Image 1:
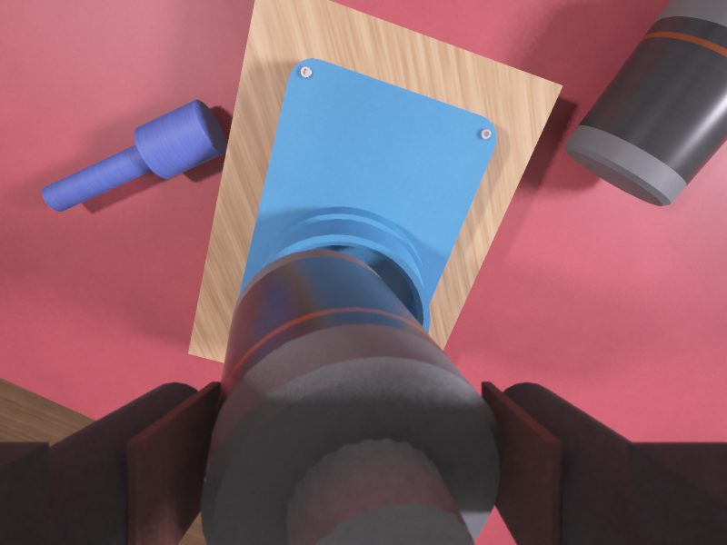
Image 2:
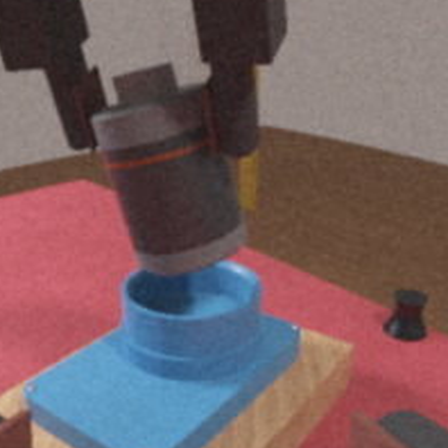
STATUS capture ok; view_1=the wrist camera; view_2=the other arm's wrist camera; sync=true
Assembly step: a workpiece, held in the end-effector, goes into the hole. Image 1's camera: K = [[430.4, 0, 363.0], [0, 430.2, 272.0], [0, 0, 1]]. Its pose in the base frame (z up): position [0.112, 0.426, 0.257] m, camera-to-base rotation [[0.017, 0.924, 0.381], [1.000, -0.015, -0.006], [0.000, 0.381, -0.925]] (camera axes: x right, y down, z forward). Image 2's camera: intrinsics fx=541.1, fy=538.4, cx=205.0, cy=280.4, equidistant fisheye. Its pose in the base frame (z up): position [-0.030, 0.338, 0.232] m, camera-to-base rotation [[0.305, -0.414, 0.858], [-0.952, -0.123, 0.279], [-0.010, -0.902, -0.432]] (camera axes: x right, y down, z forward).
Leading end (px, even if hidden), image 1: [315, 326]
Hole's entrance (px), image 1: [338, 322]
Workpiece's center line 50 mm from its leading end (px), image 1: [344, 428]
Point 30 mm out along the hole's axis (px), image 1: [332, 371]
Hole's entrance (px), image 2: [191, 284]
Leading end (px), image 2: [193, 250]
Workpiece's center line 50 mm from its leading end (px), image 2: [162, 141]
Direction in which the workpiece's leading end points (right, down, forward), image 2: [0.25, 0.87, 0.43]
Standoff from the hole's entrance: 23 mm
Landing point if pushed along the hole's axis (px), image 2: [194, 296]
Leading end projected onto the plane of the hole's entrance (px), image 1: [322, 294]
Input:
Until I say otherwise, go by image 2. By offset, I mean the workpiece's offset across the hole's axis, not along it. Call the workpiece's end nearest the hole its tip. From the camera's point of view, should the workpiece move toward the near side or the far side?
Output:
Toward the far side.
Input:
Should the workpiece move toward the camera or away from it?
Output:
away
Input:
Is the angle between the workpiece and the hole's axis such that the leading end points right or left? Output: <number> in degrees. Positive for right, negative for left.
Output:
14
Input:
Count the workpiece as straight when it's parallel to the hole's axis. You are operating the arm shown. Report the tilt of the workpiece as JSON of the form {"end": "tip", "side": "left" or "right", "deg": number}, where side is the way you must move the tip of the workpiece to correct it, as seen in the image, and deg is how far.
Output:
{"end": "tip", "side": "left", "deg": 14}
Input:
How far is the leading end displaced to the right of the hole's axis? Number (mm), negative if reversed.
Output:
1
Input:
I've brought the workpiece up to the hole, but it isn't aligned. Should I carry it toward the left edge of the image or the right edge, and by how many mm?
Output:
The left edge, 1 mm
